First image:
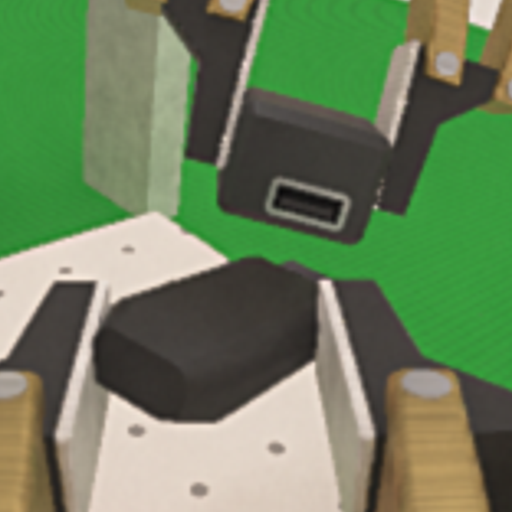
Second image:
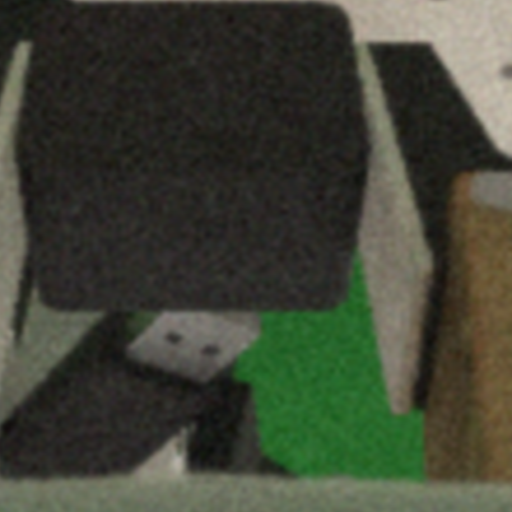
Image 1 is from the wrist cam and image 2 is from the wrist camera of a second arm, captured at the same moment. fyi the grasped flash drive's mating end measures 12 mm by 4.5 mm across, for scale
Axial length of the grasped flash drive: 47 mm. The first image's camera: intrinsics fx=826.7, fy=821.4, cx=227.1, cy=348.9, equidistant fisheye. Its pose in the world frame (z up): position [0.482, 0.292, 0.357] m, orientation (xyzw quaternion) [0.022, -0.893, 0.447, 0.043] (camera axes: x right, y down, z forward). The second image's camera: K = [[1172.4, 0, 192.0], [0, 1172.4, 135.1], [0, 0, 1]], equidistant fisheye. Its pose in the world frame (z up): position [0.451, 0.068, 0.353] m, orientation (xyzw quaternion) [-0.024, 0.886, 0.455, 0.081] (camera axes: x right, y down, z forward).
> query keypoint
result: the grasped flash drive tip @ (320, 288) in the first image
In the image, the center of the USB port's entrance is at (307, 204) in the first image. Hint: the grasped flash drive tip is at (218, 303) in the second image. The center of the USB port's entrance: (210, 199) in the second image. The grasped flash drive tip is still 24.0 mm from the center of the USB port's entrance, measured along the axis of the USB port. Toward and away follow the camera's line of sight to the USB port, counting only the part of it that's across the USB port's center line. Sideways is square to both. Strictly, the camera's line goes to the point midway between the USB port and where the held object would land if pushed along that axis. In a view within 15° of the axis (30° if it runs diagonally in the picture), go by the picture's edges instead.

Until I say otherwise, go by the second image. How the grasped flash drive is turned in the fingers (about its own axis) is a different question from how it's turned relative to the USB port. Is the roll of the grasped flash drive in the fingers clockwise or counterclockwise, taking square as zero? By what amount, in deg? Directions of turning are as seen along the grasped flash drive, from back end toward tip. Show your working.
Across its tip, its midline runs from (173, 287) to (261, 319)
Square in the fingers, that would run from (175, 274) to (260, 331)
So it's rolled about 19° clockwise
Final answer: 19 degrees clockwise
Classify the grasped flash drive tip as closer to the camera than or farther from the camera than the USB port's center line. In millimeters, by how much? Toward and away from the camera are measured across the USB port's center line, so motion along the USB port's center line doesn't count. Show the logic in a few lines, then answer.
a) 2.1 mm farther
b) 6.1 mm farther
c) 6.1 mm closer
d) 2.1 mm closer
The second image: tip at (218, 303), USB port at (210, 199)
The first image: tip at (320, 288), USB port at (307, 204)
Let g be the gap along the axis, d the offset away from the second image's camera, and s the offset to the right in the second image
s ≈ 1.1 mm
In the second image it looks 11.9 mm out along the axis: 0.68 g - 0.73 d + 0.01 s = 11.9
In the first image it looks 12.6 mm out along the axis: 0.3 g + 0.78 d + 0.55 s = 12.6
Solving: g = 24.1 mm, d = 6.1 mm
Final answer: b
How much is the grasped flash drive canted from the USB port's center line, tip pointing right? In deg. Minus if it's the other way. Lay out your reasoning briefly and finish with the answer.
Tip at (218, 303)
30 mm back along its center line: (94, 421)
If it were straight, that would be at (214, 439)
The difference has a component of 119.4 px left
At about 7.52 px/mm, that's 119.4 / 7.52 = 15.9 mm
Its back end leans asin(15.9 / 30) = 32° that way, so its tip points right
Final answer: +32
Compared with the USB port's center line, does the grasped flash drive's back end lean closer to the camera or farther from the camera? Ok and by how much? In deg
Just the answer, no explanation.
1 degree closer
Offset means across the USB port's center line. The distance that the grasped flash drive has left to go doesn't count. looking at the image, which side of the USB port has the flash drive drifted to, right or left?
right
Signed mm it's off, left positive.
-1.1 mm
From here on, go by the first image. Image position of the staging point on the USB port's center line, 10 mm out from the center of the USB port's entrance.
(314, 221)
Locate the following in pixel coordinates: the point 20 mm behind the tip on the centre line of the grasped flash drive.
(259, 316)
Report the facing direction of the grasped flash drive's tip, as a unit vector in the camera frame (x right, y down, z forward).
[0.50, -0.25, 0.83]
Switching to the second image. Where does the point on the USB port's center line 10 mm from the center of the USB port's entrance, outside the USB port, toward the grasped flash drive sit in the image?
(209, 266)
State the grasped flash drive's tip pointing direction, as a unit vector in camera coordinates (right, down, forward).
[0.53, -0.61, -0.58]
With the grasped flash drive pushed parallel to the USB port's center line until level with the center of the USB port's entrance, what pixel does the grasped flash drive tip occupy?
(222, 154)
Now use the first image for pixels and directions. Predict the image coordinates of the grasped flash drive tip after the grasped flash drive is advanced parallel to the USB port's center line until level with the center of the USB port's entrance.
(304, 237)
